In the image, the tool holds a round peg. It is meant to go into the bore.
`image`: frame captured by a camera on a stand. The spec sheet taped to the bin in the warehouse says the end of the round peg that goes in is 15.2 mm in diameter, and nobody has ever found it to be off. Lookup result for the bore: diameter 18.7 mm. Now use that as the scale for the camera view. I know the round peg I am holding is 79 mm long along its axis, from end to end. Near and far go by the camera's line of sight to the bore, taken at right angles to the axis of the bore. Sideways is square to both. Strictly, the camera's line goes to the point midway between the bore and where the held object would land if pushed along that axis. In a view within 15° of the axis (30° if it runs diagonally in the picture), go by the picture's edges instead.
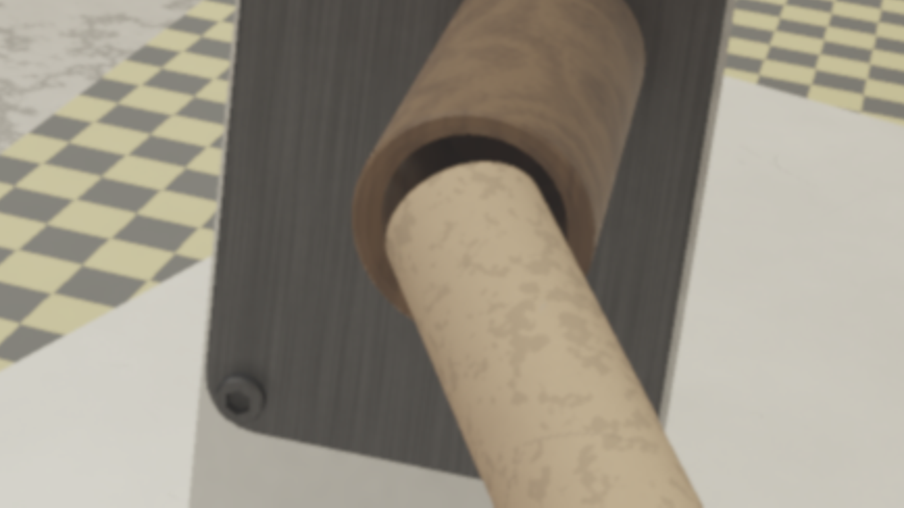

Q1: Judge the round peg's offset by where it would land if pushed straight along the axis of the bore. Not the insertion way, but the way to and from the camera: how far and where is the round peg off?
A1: 5 mm too close to the camera
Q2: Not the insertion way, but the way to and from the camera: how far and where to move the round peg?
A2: 5 mm farther from the camera
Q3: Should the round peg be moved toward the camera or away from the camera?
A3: away from the camera
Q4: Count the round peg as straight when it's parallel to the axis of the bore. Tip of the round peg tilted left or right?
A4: Left
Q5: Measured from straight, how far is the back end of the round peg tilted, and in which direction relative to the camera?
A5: 10°, away from the camera
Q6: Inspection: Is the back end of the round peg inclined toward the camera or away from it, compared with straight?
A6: The back end is inclined 10° away from the camera.
